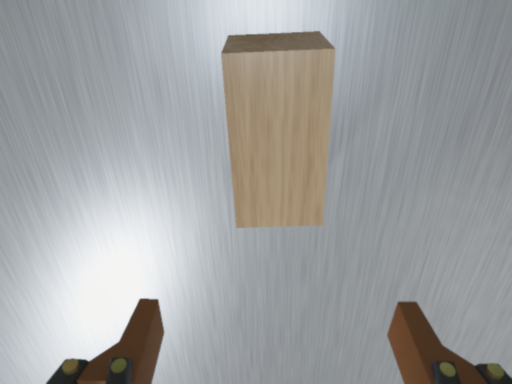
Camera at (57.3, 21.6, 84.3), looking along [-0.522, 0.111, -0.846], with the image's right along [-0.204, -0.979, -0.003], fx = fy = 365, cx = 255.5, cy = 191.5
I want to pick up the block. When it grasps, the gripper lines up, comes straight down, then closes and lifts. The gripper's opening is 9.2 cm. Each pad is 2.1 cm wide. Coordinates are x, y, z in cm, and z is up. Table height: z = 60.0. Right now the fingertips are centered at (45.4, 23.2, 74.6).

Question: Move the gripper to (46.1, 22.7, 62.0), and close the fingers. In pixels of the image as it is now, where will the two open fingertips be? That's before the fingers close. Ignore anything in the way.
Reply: (206, 156) and (341, 158)

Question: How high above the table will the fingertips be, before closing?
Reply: 2.0 cm

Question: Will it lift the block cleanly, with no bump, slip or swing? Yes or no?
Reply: Yes

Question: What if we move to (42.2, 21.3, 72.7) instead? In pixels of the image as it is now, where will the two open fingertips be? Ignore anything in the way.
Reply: (229, 321) and (420, 323)

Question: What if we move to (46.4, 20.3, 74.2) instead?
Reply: (225, 279) and (464, 282)

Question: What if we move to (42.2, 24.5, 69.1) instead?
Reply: (180, 275) and (339, 277)

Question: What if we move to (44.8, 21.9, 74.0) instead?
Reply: (198, 309) and (418, 312)

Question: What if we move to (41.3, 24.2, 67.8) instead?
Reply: (193, 269) and (341, 271)

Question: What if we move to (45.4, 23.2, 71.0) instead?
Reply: (178, 254) and (368, 257)

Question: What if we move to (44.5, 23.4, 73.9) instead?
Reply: (167, 315) and (381, 317)
